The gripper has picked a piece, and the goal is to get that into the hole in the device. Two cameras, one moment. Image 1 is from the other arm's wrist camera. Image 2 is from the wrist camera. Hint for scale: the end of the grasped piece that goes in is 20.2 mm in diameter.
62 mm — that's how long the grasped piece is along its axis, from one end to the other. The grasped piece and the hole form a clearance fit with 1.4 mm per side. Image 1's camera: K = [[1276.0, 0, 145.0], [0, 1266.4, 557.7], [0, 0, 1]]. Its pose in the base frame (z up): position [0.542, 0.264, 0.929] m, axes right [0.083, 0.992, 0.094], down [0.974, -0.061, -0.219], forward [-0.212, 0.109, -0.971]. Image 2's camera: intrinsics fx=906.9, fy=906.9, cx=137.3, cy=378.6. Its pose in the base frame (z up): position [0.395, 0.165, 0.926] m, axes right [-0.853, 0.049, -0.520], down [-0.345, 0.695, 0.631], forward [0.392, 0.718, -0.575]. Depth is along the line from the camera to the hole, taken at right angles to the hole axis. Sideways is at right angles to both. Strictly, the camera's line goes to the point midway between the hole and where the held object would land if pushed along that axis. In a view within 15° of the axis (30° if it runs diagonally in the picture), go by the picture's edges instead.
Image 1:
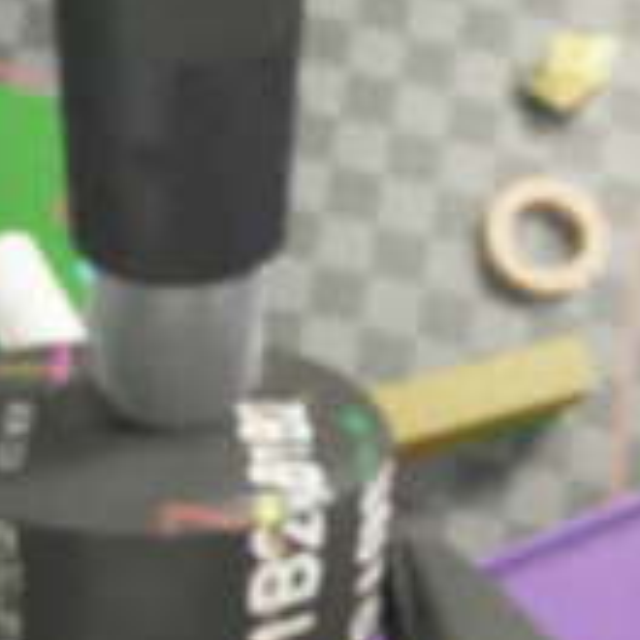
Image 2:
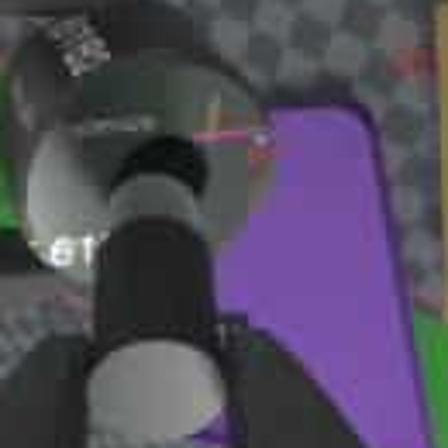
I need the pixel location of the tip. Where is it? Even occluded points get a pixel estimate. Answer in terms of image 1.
(176, 385)

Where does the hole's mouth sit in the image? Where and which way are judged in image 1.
(139, 397)

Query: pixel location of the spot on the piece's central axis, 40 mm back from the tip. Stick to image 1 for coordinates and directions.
(178, 76)

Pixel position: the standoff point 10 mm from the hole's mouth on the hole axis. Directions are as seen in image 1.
(139, 322)

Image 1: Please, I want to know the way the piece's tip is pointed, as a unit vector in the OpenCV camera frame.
[0.01, 0.69, 0.72]

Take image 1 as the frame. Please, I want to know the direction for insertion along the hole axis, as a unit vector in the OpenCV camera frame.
[0.00, 0.88, 0.48]

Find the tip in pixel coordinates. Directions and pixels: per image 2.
(152, 206)

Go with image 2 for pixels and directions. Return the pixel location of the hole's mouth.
(161, 181)

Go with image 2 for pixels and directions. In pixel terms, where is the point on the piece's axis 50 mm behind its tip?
(155, 350)

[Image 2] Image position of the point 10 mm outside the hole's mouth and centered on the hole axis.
(176, 205)

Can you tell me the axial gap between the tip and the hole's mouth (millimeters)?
2.7 mm

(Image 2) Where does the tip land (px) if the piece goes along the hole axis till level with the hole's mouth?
(148, 200)

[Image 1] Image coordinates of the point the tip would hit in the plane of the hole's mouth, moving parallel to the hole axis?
(176, 405)

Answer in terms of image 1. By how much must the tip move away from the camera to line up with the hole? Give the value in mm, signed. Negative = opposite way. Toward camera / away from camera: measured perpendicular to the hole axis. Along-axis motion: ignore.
+2.8

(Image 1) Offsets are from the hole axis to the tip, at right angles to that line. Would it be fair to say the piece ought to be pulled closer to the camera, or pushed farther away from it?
pushed

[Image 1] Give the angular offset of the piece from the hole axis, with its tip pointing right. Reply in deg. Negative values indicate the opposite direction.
+1

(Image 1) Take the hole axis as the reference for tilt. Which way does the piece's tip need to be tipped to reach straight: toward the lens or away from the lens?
Toward the lens, by 18°.

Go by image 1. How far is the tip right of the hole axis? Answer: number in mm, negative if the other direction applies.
+4.6

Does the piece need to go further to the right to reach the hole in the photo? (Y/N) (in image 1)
N

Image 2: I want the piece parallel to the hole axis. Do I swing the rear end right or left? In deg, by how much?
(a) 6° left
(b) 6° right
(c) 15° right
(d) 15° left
c

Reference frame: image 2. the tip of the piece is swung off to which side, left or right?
right
